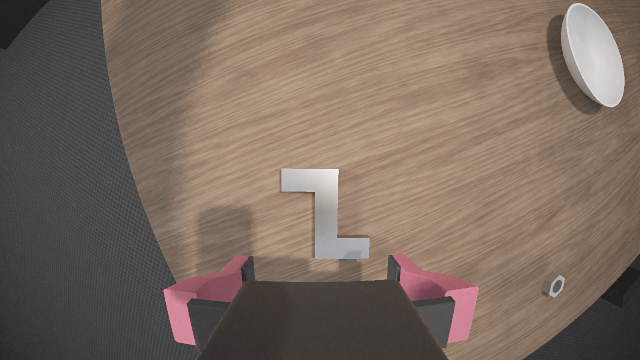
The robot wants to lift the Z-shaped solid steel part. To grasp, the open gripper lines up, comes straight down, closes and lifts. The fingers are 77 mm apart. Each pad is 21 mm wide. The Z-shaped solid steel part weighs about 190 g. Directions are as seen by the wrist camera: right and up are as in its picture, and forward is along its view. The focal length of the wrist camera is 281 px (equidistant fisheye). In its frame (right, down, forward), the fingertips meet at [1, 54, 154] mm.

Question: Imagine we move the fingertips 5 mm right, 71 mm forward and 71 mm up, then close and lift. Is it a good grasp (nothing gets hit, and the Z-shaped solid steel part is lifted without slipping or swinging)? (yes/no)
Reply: no
